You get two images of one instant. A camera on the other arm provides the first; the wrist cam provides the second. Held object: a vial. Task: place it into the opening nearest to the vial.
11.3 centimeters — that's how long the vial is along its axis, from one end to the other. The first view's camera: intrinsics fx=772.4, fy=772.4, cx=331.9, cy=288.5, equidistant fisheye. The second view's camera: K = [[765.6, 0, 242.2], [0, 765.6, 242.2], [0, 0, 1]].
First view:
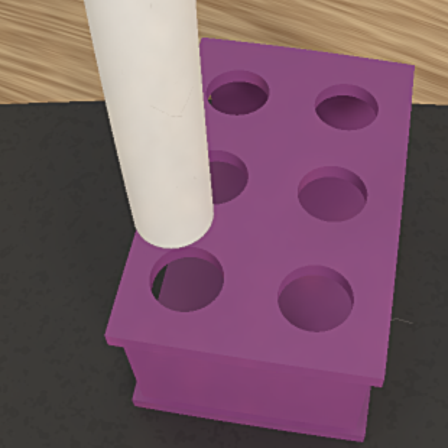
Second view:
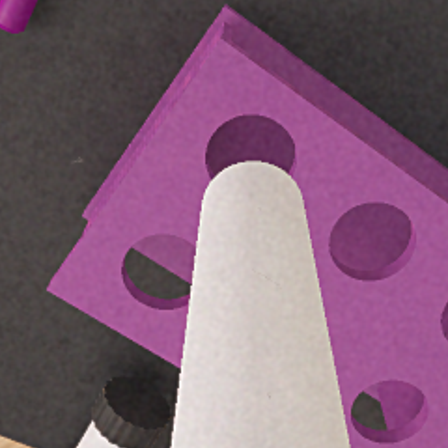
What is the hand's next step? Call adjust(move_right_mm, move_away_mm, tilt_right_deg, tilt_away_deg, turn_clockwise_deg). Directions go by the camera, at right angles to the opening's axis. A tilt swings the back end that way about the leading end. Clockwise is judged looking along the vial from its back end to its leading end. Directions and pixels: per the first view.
adjust(0.5, 0.1, 0, 0, 0)
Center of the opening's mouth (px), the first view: (186, 278)
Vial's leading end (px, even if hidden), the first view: (173, 216)
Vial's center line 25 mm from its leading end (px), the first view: (163, 156)
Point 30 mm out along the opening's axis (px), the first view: (176, 221)
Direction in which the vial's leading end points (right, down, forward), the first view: [-0.07, 0.49, 0.87]
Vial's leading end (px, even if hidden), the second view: (252, 207)
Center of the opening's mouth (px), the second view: (251, 159)
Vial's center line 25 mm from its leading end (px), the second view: (254, 261)
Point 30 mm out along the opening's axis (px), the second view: (252, 205)
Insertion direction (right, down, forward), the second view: [0.00, -0.42, 0.91]
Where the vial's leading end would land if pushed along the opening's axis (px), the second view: (250, 157)
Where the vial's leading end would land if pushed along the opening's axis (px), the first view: (185, 279)
